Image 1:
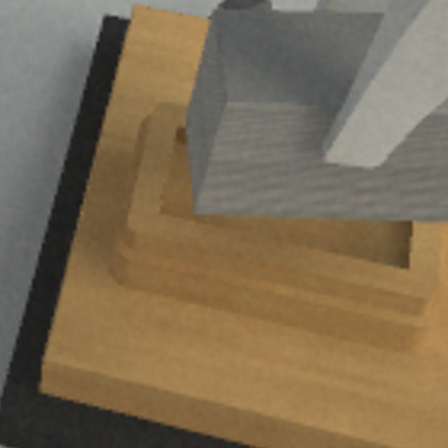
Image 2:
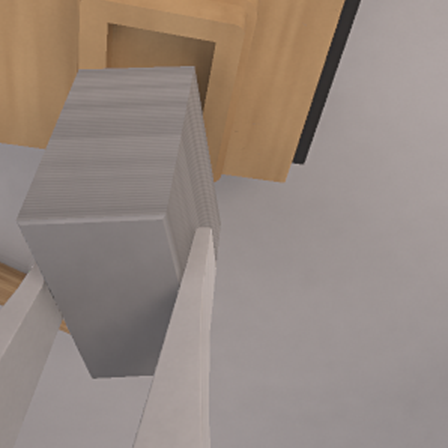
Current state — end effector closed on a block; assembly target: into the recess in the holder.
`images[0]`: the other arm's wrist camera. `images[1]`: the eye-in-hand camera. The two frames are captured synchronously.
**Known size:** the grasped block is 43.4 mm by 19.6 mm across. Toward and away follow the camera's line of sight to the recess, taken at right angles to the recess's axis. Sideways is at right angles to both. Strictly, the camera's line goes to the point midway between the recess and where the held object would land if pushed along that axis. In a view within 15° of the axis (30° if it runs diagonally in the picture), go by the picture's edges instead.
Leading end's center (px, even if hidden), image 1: [314, 171]
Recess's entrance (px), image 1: [288, 195]
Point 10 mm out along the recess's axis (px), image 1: [297, 163]
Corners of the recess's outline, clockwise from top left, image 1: [177, 125], [417, 177], [408, 269], [158, 213]
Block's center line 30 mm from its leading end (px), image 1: [353, 68]
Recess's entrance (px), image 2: [153, 112]
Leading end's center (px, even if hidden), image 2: [158, 153]
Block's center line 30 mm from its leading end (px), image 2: [126, 294]
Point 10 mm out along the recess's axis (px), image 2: [143, 148]
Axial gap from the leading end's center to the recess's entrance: 13 mm
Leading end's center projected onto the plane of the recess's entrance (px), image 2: [169, 106]
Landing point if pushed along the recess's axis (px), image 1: [302, 212]
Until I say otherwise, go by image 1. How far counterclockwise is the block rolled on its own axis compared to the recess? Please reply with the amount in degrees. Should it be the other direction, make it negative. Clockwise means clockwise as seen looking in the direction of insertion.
+14
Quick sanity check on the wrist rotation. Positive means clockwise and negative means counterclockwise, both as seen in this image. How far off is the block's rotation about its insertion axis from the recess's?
-14°
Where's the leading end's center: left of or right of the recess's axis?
Right
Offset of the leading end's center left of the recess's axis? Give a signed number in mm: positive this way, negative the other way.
-3
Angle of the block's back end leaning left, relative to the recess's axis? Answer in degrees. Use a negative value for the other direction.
-2
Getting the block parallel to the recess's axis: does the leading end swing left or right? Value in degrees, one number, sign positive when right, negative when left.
+2
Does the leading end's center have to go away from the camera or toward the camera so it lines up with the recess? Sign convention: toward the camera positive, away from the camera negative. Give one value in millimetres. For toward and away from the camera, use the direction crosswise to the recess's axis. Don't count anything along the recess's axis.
-3
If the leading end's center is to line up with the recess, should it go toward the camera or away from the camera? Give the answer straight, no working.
Away
